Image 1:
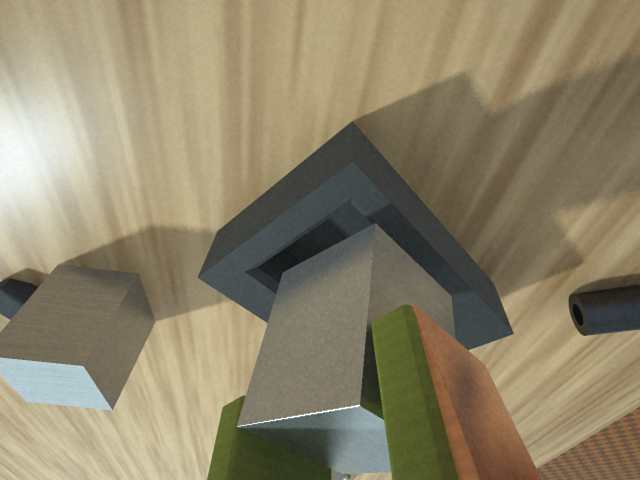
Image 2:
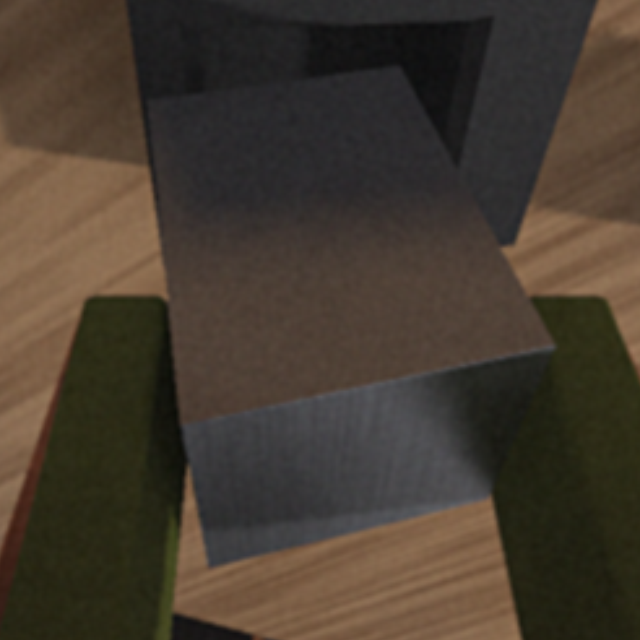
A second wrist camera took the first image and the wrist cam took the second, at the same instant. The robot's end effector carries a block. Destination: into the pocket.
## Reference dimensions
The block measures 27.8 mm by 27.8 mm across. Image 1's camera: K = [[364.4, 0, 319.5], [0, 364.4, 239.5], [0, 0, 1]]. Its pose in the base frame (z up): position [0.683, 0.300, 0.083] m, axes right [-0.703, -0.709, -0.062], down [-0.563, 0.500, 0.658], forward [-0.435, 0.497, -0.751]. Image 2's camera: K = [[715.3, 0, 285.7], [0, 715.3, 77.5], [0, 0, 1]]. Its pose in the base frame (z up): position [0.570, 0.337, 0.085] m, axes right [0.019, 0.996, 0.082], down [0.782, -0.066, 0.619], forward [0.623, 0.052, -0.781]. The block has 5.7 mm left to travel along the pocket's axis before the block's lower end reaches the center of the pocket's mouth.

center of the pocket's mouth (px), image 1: (342, 279)
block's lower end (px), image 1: (365, 283)
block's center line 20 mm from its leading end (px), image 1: (357, 365)
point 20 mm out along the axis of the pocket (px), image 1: (340, 348)
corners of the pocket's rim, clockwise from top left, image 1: (255, 272), (350, 208), (429, 285), (336, 330)
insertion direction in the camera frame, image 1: [0.06, -0.66, 0.75]
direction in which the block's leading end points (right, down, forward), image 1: [0.16, -0.71, 0.68]
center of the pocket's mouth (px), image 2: (330, 136)
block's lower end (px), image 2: (277, 172)
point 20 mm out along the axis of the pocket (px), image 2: (355, 266)
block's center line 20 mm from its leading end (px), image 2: (319, 316)
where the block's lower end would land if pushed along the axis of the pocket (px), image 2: (274, 139)
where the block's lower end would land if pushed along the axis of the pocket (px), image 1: (364, 266)
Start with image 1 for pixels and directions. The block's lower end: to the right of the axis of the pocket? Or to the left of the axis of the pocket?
right
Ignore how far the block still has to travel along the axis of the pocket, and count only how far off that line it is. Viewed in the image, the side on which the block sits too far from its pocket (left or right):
Right
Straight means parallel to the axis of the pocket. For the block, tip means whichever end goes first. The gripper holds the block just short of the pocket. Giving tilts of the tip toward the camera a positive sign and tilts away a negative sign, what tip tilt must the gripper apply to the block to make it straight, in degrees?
-5°
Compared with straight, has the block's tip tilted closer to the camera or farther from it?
Closer to the camera.
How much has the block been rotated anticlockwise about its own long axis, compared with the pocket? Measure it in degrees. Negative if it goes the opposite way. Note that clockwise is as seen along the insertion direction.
+1
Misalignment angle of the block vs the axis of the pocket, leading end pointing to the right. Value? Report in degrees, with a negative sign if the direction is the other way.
+6
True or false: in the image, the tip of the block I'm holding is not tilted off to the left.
True
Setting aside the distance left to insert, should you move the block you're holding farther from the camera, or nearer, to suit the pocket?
Farther
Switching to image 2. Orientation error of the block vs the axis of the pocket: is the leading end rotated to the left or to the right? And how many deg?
8° left
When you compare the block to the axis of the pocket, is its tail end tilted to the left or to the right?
right
